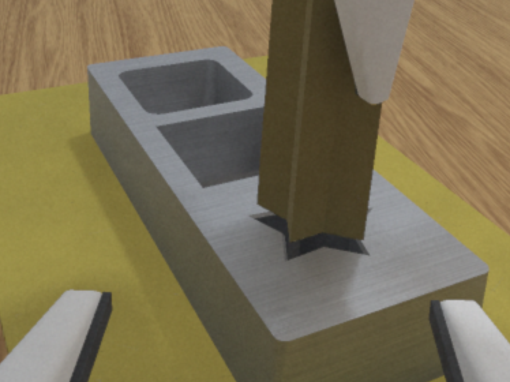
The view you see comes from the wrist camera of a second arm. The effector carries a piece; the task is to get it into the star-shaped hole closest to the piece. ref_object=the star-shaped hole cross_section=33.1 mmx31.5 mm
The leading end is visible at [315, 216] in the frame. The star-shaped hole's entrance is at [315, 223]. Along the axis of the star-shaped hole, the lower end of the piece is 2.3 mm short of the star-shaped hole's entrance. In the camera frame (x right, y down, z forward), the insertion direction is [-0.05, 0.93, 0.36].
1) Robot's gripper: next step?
It's lined up and straight, so slide it straight in.
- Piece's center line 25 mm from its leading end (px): [324, 133]
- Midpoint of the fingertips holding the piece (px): [334, 74]
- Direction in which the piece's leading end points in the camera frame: [-0.08, 0.94, 0.33]
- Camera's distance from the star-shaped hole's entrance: 21.0 cm
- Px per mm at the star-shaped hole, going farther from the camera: 2.1
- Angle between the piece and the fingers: 8°
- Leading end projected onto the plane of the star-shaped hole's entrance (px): [315, 223]
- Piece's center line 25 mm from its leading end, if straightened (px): [321, 134]
